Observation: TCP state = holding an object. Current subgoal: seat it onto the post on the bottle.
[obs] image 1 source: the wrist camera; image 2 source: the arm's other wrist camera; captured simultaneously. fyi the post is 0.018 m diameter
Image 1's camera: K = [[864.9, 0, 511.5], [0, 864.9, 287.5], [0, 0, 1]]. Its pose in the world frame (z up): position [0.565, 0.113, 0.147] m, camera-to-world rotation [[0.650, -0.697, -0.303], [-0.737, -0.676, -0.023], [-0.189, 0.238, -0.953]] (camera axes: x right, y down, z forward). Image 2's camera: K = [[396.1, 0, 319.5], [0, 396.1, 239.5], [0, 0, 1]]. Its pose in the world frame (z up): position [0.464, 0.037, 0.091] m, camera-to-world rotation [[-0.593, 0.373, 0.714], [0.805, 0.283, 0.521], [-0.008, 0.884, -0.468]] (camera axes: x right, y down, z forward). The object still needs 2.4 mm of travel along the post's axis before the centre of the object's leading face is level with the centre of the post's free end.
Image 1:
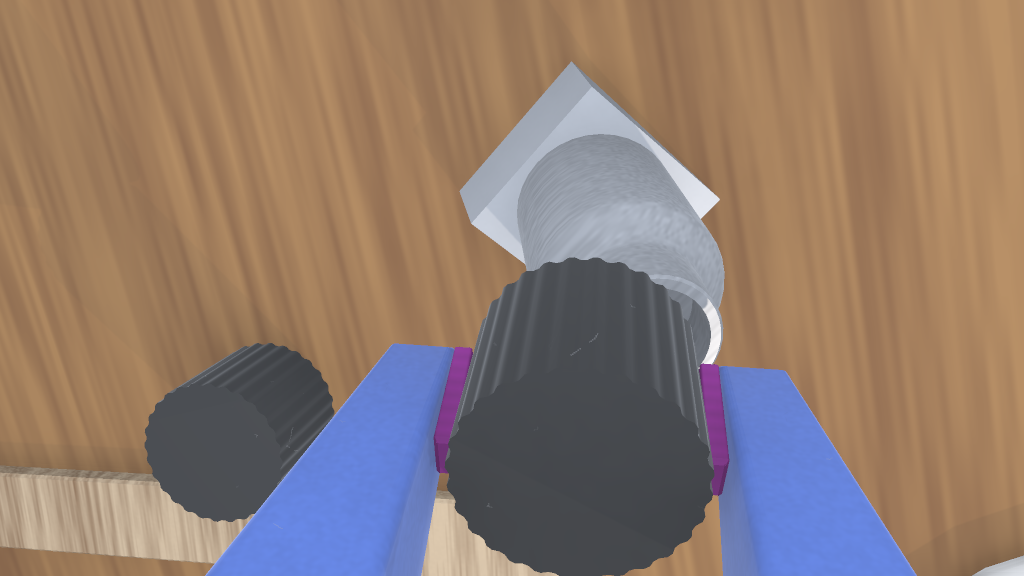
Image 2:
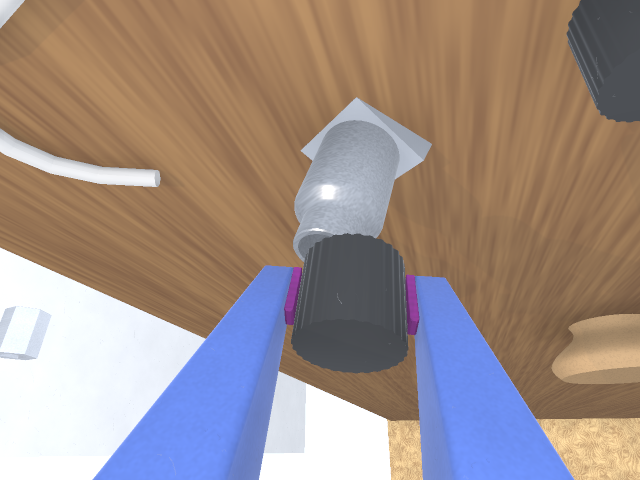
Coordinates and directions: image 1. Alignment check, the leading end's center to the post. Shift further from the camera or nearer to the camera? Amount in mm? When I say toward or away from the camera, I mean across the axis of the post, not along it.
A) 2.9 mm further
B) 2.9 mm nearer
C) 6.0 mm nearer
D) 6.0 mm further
A
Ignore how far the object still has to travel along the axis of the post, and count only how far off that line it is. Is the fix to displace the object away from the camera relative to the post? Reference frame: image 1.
Yes
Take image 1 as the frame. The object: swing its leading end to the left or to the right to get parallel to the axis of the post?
left
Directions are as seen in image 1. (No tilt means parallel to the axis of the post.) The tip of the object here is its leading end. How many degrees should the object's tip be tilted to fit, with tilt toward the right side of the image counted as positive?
-10°
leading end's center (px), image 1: [585, 354]
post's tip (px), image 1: [651, 342]
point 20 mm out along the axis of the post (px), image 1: [693, 442]
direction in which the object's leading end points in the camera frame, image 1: [0.11, -0.46, 0.88]
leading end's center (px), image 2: [353, 266]
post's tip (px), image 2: [324, 253]
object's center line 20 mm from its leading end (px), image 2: [349, 337]
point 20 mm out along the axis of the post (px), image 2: [301, 318]
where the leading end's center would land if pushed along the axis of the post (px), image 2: [355, 259]
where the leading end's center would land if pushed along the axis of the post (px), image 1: [582, 344]
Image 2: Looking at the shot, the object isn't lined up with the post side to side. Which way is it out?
Right
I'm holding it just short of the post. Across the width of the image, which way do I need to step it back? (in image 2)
To the left.
